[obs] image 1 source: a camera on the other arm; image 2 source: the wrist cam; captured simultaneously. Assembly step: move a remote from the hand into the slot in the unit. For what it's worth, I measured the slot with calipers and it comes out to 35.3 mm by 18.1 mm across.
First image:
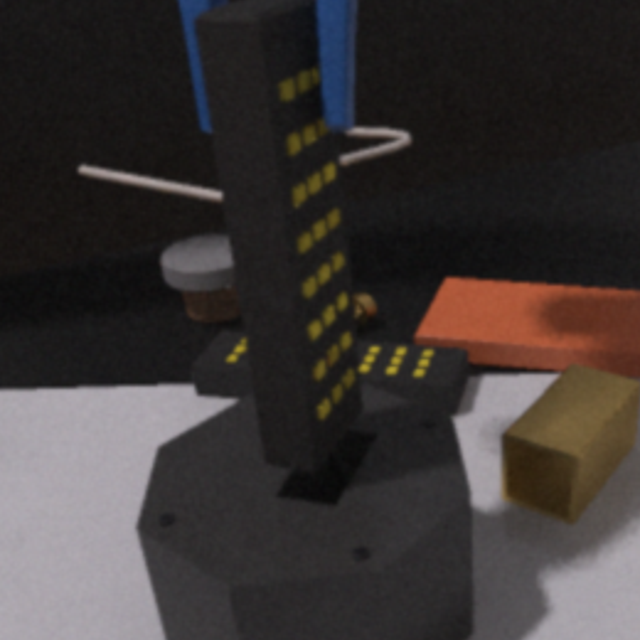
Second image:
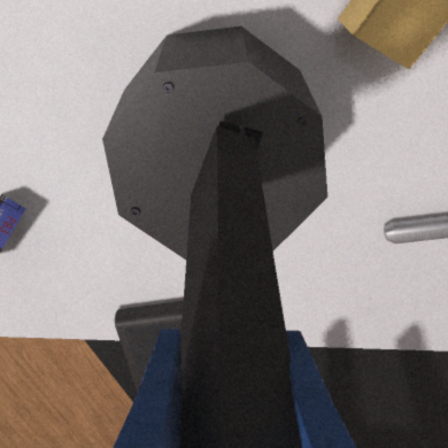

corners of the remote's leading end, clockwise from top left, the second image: (218, 128), (249, 138), (224, 199), (195, 190)
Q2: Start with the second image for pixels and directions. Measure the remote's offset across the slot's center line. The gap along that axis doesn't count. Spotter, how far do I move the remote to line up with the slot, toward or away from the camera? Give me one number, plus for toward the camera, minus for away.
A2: -3.1 mm
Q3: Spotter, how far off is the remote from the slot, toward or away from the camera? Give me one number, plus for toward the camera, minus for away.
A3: +3.1 mm
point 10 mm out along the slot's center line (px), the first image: (325, 435)
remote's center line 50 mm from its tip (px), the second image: (224, 251)
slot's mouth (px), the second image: (229, 163)
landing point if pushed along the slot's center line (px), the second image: (221, 156)
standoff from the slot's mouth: 6.5 mm
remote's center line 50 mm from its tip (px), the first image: (297, 281)
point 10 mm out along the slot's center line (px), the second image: (230, 176)
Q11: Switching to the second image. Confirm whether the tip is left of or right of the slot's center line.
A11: left
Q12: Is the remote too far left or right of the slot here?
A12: left
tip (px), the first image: (316, 439)
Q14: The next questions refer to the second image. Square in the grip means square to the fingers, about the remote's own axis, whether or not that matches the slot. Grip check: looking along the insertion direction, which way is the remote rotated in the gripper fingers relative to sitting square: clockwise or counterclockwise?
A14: Clockwise
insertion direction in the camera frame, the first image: [0.03, 0.86, 0.51]
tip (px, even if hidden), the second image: (221, 165)
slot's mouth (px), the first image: (329, 463)
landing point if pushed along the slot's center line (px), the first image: (318, 457)
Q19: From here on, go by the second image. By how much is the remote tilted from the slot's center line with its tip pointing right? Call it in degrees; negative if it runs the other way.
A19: 0
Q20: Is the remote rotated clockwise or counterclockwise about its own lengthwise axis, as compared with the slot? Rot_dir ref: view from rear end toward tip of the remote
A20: clockwise
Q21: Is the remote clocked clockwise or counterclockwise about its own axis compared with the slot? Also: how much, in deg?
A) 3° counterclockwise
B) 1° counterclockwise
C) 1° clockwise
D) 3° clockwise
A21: D
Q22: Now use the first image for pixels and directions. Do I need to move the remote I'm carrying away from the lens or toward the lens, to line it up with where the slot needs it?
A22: I need to move it toward the lens.
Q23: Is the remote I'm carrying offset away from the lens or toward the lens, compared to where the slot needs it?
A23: It's offset away from the lens.
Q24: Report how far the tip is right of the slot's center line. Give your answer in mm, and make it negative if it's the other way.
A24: -2.8
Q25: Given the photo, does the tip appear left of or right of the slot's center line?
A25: left
